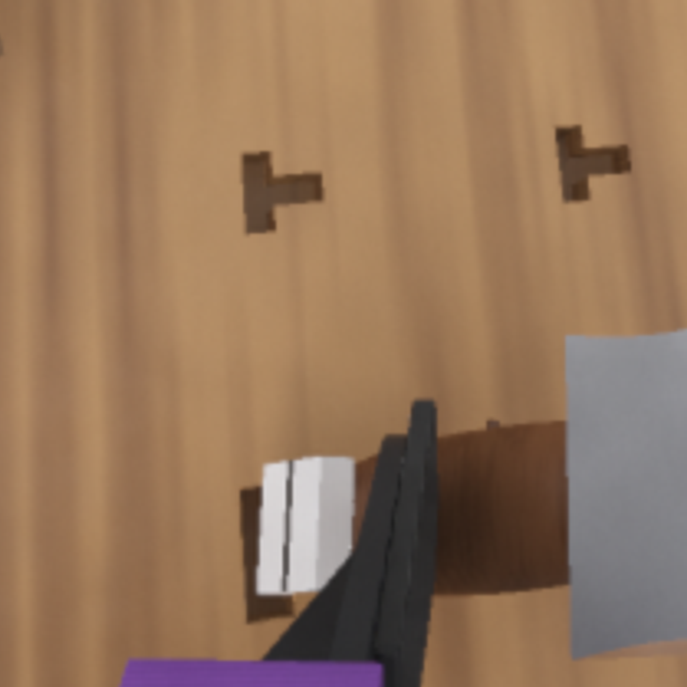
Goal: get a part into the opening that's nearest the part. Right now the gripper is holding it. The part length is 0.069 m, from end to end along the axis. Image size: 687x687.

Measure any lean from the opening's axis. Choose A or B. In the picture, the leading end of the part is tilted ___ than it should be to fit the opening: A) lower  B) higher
A
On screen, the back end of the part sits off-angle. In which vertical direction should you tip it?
Down
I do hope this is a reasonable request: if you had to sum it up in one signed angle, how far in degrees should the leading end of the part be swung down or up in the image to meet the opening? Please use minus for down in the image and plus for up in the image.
+4°
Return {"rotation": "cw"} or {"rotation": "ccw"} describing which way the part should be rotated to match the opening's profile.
{"rotation": "ccw"}
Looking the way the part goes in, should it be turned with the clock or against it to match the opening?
Against it
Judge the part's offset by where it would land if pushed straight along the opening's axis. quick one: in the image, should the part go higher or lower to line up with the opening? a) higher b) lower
b
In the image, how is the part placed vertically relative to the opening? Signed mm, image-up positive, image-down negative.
+2 mm
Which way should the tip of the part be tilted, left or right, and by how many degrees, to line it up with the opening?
Right, 26 degrees
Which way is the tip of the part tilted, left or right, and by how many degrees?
Left, 26 degrees
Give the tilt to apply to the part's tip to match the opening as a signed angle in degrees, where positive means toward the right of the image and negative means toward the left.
+26°
